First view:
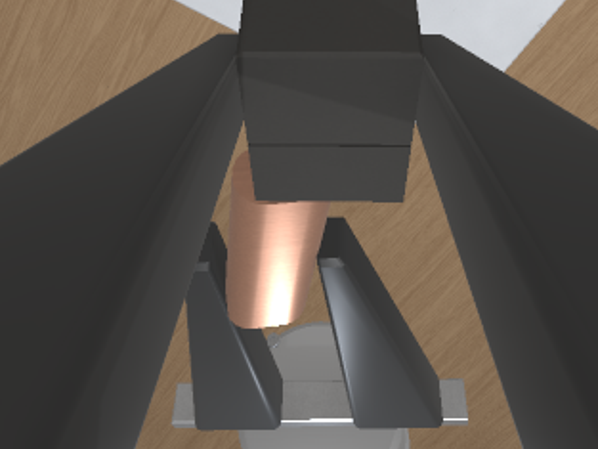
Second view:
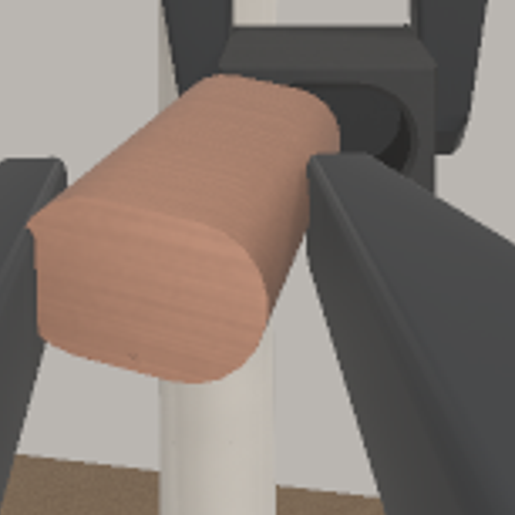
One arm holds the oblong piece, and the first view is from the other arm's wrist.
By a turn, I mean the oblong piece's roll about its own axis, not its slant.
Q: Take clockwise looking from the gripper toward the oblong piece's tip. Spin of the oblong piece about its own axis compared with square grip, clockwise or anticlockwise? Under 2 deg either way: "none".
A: clockwise

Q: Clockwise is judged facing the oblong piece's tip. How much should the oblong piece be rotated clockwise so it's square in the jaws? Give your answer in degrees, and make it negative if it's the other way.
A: 11

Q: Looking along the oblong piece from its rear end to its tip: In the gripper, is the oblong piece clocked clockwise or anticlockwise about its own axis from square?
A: clockwise

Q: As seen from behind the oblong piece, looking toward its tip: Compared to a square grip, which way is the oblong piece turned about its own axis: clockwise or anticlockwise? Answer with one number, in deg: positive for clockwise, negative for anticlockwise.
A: 11
